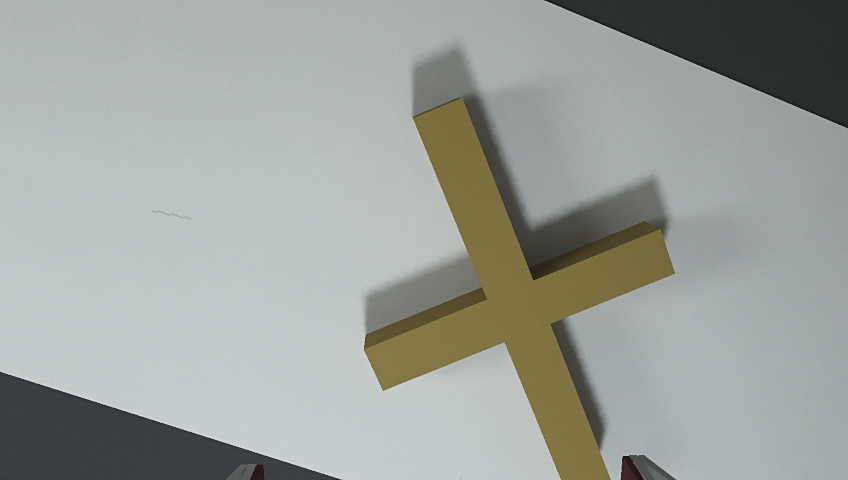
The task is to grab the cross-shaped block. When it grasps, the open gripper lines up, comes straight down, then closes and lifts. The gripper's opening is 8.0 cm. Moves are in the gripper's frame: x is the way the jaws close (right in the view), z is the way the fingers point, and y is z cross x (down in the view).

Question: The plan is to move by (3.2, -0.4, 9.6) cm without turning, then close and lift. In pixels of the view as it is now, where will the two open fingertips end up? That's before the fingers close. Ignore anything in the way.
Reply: (405, 314) and (621, 311)

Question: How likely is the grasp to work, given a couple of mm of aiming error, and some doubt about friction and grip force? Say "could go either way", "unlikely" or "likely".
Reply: could go either way
